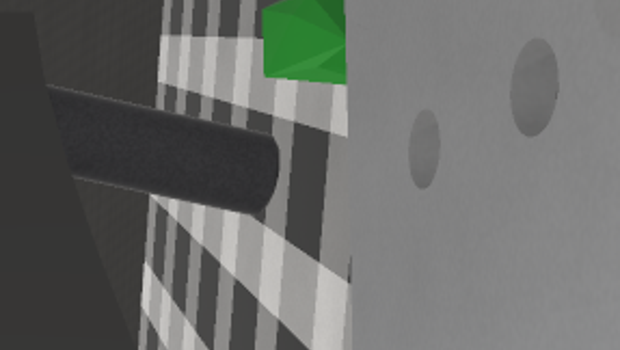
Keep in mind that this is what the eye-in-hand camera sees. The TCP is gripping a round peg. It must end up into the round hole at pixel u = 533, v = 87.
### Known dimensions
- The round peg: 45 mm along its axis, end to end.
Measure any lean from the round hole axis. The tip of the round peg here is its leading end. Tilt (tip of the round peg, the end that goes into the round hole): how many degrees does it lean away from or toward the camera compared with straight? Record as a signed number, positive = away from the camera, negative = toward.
4.9°
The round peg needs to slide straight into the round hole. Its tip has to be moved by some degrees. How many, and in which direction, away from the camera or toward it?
4.9 degrees, toward the camera.
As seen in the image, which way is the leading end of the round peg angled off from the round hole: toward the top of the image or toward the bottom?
bottom
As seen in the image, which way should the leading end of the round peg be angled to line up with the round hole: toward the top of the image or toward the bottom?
top
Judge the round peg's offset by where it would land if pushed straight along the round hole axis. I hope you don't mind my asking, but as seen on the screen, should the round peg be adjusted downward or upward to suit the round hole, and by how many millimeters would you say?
Upward, 10.6 mm
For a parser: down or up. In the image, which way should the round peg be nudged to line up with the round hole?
up
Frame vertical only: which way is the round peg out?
Toward the bottom
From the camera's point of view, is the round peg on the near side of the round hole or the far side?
The far side.
